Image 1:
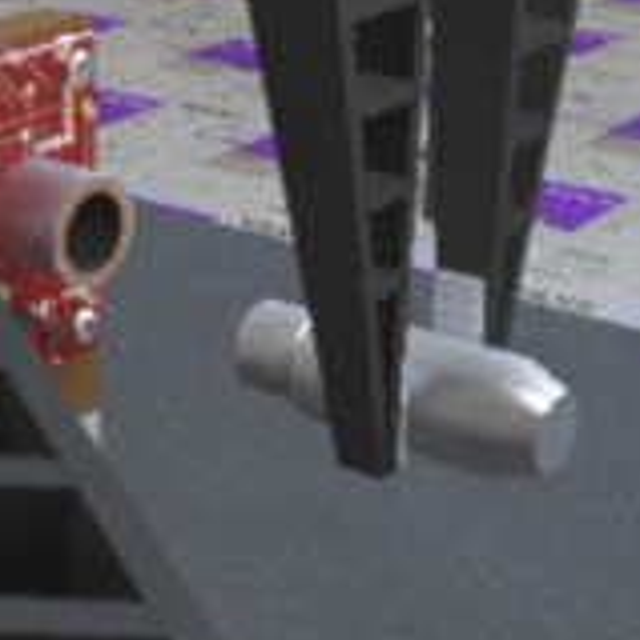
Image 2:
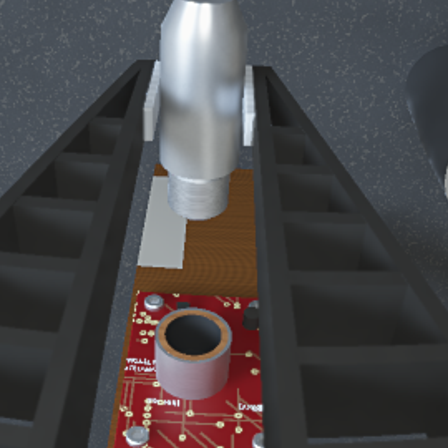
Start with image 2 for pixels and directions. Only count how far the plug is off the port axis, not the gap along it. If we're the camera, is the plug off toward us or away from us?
away from us
